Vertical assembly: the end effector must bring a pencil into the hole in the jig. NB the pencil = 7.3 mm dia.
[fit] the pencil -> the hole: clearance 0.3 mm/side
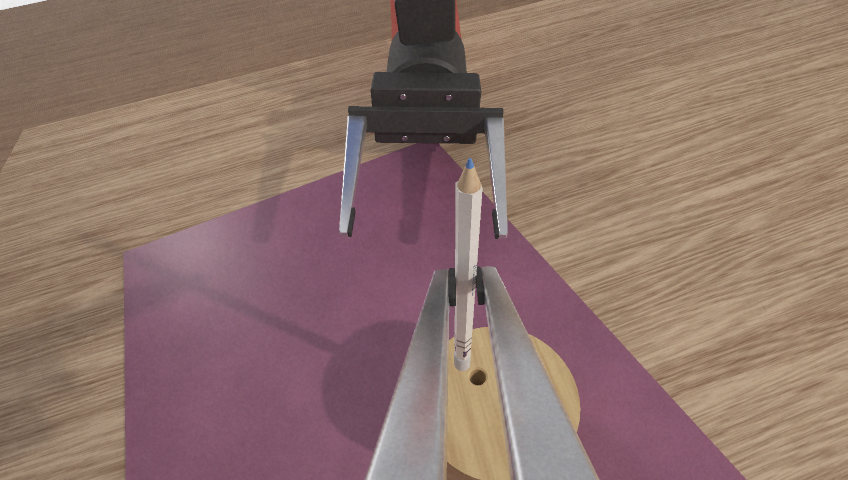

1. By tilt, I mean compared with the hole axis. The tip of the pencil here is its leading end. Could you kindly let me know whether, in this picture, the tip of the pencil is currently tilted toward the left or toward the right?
The tip is tilted toward the left.
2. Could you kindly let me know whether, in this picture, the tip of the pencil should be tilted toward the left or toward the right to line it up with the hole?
The tip should be tilted toward the right.
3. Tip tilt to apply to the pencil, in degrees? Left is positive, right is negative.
-3.3°
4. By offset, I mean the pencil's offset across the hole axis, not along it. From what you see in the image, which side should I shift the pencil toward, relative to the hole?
The right
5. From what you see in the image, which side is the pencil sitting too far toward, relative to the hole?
The left
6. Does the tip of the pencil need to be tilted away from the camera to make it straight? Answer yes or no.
no
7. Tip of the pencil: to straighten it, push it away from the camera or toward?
Toward
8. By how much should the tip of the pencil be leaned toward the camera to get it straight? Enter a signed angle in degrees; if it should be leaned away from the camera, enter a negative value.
3.9°
